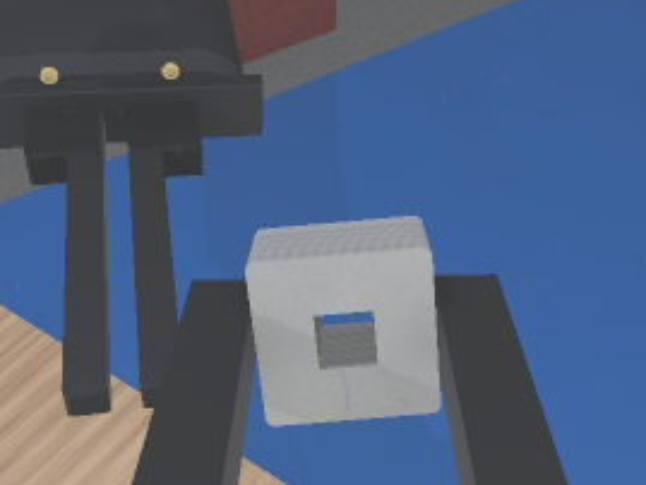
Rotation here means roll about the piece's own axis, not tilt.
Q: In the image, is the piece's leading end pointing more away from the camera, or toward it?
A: away

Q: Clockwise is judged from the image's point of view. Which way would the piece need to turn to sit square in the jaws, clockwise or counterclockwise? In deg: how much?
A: clockwise, 4 degrees

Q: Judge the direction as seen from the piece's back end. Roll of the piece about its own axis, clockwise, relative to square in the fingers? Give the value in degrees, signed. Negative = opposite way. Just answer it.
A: -4
